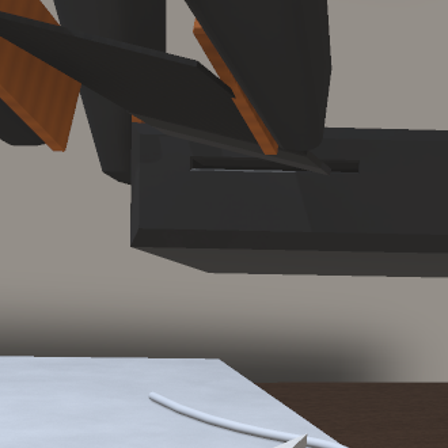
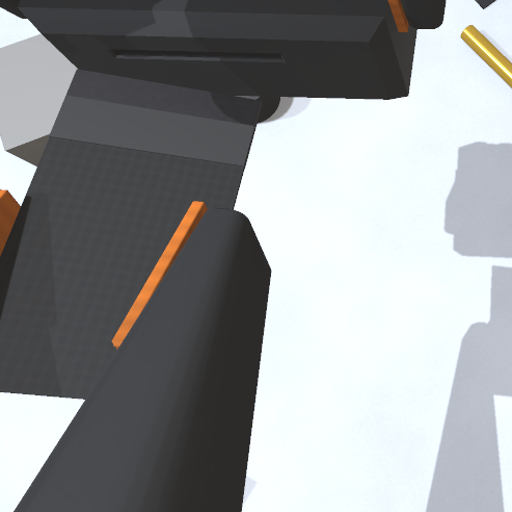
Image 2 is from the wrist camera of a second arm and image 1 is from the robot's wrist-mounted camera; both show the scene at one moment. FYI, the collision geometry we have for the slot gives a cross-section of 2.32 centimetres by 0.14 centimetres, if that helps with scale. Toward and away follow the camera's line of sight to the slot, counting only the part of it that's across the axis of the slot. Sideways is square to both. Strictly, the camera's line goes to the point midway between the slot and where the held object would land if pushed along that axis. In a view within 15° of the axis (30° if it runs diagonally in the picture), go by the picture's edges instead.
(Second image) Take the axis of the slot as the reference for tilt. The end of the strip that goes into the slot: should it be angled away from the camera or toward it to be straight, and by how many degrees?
Away from the camera, 2°

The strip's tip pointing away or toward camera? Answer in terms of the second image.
toward

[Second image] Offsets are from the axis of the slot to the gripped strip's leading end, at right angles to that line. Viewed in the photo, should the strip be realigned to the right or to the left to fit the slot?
Right

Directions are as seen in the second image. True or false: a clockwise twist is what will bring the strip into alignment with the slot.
False

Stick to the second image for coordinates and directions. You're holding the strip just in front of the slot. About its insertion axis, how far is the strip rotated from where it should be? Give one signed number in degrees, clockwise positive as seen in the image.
+13°

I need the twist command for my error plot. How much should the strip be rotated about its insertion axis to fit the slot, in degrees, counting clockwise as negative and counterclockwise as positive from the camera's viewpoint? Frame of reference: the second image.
13°

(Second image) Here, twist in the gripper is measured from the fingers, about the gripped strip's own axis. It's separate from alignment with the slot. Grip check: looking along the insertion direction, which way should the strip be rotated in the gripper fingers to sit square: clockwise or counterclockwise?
Counterclockwise

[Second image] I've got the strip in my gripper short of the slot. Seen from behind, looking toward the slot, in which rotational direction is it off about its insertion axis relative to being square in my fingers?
Clockwise
